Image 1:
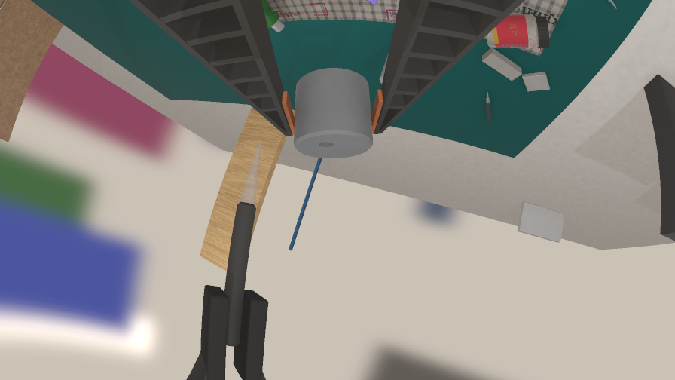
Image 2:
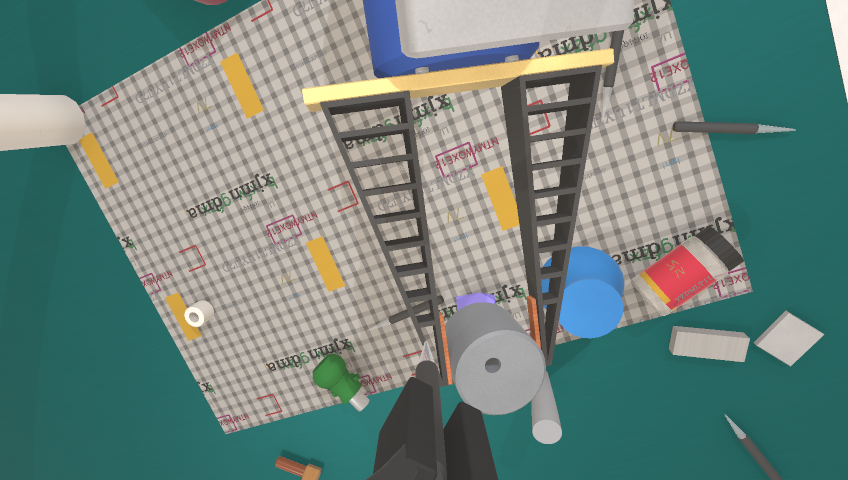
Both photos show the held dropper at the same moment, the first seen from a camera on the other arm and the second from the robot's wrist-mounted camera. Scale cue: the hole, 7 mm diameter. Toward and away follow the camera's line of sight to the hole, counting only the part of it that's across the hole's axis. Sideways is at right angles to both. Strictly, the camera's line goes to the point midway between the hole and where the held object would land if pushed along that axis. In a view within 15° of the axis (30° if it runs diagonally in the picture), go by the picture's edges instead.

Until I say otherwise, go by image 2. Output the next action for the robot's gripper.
Tilt the held dropper's rear end 6° right and 8° farther from the camera, pivoting on its leading end. Shift the held dropper 19.7 mm right and 25.9 mm farther from the camera. Then push it straight in.
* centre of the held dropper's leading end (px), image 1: (260, 144)
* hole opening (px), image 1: (326, 144)
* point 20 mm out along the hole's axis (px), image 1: (326, 185)
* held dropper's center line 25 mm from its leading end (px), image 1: (247, 203)
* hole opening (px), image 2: (492, 365)
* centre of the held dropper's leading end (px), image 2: (426, 342)
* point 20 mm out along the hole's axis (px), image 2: (508, 391)
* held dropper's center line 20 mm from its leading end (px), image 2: (426, 363)
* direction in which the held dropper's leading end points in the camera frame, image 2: [0.02, -0.15, 0.99]
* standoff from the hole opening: 5.1 mm
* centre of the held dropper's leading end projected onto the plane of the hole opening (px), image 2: (424, 336)
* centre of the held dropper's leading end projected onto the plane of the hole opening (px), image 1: (260, 132)
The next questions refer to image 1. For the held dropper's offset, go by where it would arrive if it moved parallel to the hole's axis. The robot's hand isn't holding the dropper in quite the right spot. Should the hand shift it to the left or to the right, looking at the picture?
It should shift it to the right.
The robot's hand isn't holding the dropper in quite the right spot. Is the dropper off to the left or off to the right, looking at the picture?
It's off to the left.
